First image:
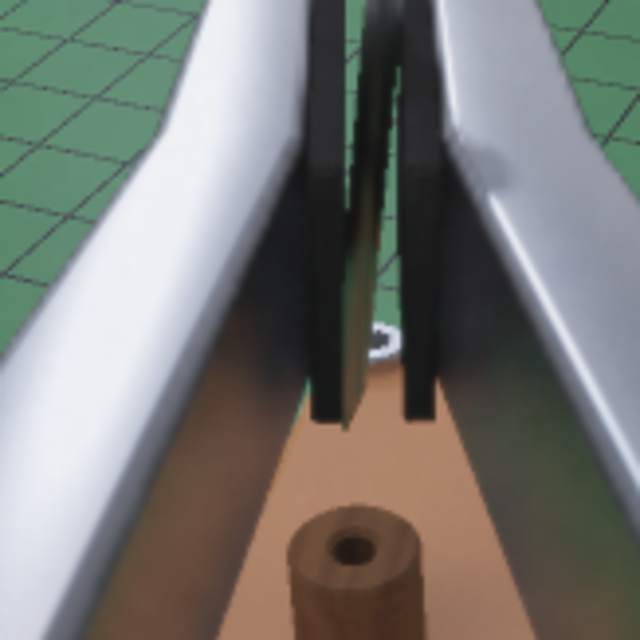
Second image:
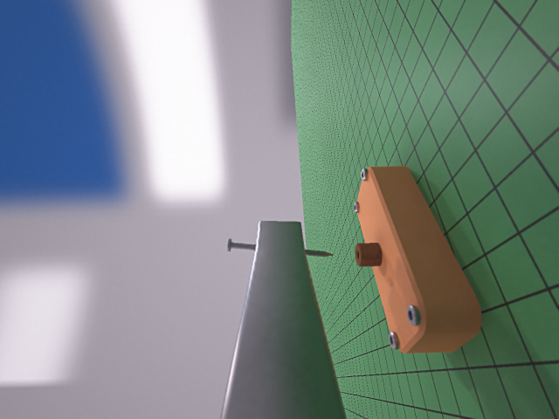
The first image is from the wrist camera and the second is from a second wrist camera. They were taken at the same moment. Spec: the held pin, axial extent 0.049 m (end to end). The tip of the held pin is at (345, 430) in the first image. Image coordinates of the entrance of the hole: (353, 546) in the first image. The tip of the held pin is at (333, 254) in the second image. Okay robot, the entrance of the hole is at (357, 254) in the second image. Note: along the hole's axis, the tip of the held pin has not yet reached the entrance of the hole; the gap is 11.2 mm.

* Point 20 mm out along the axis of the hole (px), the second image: (314, 256)
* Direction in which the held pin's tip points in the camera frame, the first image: [-0.08, 0.89, 0.44]
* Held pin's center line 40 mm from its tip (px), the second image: (247, 246)
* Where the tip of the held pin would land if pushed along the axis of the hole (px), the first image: (353, 542)

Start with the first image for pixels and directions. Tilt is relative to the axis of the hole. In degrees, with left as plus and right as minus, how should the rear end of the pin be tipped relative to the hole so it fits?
+8°

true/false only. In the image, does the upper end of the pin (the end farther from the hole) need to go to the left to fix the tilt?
true
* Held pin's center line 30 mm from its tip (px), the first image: (376, 83)
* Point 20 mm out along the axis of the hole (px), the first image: (338, 340)
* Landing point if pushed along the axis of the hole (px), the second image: (357, 254)
